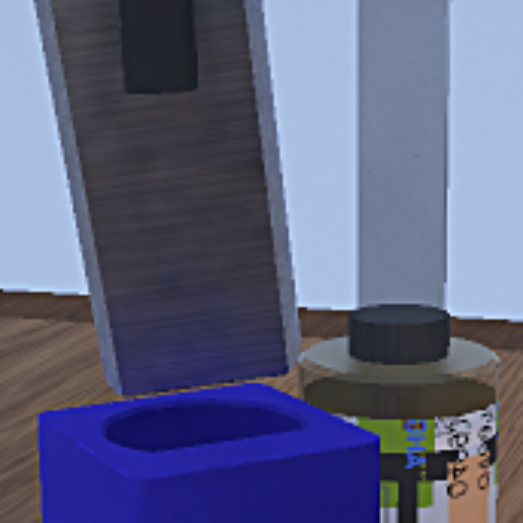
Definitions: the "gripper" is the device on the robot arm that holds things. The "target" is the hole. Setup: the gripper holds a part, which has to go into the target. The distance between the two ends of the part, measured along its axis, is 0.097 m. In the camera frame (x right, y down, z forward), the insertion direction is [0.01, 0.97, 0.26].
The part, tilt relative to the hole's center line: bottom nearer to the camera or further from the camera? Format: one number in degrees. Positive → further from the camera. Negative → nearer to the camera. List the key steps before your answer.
If it were straight, the part would be seen about 77° from end-on
It's seen about 59° from end-on
Its top leans 77 - 59 = 18° nearer to the camera, so its bottom points further from the camera
=> +18
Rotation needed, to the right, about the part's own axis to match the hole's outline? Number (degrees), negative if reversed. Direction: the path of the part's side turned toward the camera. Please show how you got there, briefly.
Across its bottom, its midline runs from (110,372) to (295,346)
Matched to the hole, that would run from (119,391) to (283,329)
So it's rolled about 24° to the left
=> +24
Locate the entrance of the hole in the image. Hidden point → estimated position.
(204,425)
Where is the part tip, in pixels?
(203,359)
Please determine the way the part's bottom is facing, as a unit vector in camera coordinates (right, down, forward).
[0.11, 0.84, 0.54]
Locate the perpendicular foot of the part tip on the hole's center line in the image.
(202,359)
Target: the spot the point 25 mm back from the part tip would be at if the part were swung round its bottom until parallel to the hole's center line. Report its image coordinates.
(200,237)
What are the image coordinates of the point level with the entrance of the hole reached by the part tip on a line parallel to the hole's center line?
(204,425)
